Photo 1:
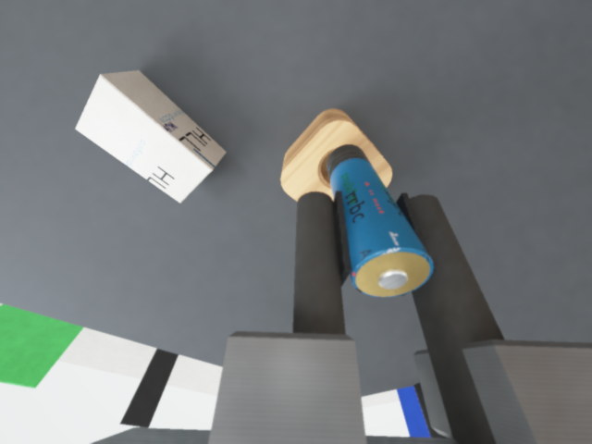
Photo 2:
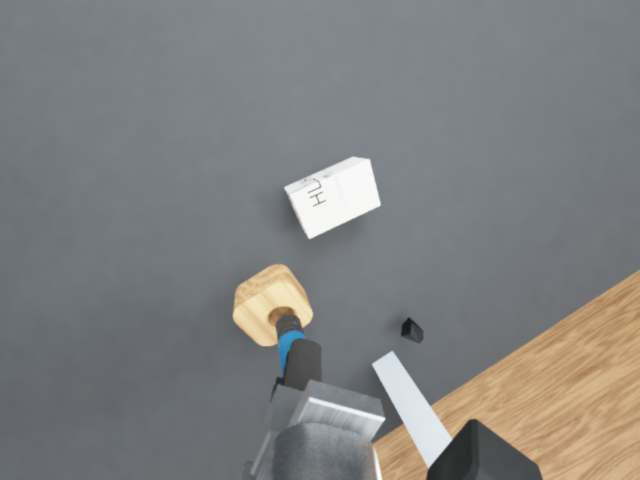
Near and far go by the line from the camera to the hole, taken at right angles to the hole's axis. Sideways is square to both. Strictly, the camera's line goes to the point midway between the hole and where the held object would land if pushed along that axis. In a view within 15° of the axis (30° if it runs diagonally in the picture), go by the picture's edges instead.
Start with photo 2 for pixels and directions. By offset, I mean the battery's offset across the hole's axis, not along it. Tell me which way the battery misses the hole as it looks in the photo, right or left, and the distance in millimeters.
Right, 3.8 millimeters
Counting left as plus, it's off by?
-3.8 mm
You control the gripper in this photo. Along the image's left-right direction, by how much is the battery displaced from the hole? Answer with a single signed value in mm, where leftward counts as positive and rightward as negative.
-3.8 mm
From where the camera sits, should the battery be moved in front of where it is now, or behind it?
in front
